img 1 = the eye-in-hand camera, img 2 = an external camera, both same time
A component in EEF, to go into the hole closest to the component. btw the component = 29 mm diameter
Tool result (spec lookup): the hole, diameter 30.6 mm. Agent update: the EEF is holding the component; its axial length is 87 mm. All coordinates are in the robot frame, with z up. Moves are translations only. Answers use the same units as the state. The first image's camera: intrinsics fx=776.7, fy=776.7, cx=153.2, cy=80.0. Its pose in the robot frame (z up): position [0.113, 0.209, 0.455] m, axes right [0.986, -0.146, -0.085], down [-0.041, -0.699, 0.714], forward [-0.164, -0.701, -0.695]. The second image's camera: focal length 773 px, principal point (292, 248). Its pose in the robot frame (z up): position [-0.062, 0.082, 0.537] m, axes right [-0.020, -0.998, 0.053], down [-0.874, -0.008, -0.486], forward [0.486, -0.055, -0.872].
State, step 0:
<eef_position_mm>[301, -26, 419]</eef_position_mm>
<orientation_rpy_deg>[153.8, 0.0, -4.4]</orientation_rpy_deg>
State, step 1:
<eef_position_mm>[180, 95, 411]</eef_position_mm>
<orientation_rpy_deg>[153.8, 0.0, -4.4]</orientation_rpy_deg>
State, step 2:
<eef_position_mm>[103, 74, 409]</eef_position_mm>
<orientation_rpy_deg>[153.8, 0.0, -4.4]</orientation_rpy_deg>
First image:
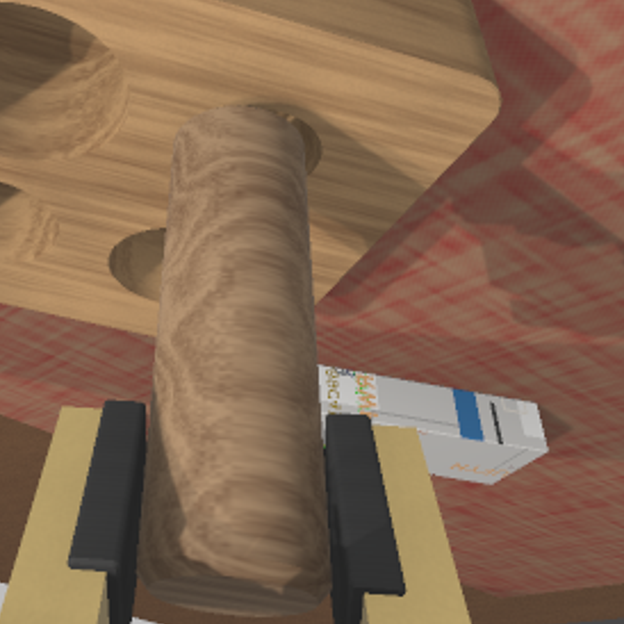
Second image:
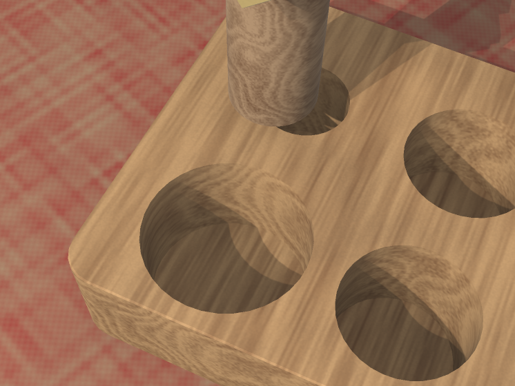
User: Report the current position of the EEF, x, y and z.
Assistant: [103, 74, 409]

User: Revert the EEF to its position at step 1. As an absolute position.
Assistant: [180, 95, 411]

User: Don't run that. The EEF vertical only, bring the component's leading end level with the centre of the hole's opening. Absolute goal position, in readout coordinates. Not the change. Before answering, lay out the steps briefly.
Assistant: Now at [103, 74, 409]
Move by [0, 0, -6]
x: 103 + 0 = 103
y: 74 + 0 = 74
z: 409 - 6 = 403
=> [103, 74, 403]
